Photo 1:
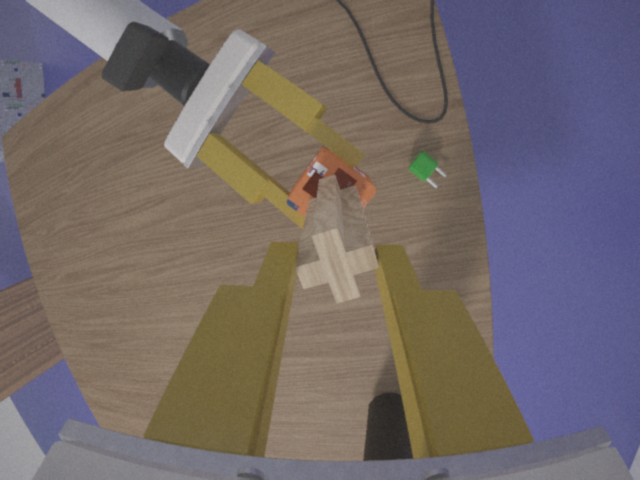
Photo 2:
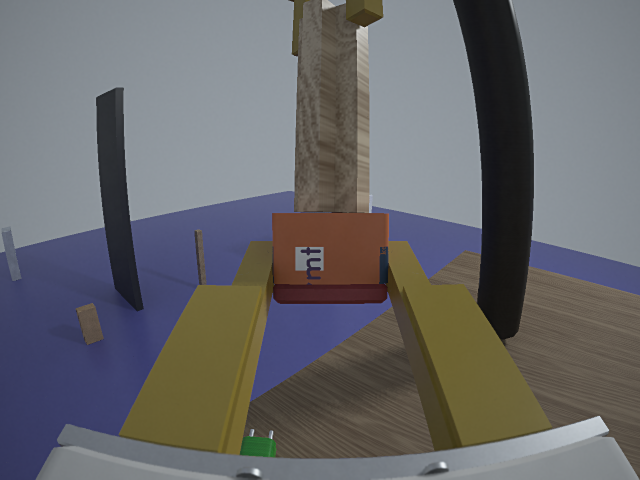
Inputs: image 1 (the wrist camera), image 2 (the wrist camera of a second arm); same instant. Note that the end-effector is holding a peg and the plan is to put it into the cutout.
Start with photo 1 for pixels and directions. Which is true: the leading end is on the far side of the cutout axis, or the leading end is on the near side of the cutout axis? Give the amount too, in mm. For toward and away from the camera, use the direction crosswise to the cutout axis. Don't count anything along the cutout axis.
Far side, 2.7 mm
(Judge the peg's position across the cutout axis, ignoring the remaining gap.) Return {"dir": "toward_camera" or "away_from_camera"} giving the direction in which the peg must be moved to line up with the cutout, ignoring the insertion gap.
{"dir": "toward_camera"}
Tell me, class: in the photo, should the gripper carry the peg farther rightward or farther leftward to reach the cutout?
It should carry it farther leftward.
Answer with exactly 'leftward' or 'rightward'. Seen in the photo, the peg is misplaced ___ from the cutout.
rightward
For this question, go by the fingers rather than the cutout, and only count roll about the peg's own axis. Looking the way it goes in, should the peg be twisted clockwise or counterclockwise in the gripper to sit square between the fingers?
It should be twisted clockwise in the gripper.
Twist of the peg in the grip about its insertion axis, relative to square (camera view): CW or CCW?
CCW
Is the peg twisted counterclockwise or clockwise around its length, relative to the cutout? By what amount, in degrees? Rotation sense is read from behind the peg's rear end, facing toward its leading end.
Clockwise, 35.4°
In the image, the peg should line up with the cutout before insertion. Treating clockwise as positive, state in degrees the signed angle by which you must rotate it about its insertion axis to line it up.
-35.4°
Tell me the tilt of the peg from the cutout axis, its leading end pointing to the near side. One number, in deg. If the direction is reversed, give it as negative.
0.6
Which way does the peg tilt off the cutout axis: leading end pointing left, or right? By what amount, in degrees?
Right, 0.6°
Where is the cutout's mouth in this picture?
(331, 196)
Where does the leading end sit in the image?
(334, 199)
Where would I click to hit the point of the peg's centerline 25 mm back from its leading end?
(335, 210)
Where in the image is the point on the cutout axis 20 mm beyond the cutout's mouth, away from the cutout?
(331, 204)
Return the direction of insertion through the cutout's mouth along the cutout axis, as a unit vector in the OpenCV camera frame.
[0.02, -0.37, 0.93]
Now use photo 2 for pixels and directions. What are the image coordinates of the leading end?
(330, 212)
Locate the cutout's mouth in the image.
(329, 213)
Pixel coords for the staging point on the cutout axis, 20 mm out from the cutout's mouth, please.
(329, 170)
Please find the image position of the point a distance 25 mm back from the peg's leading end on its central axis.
(331, 159)
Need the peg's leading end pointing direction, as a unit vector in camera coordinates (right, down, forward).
[-0.02, 1.00, 0.06]
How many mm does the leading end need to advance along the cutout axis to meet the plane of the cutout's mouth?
0.6 mm
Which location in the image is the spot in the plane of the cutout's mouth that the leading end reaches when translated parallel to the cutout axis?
(330, 213)
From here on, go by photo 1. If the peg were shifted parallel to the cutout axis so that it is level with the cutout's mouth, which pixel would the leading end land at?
(334, 199)
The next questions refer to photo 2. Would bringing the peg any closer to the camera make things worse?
No
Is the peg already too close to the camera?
No
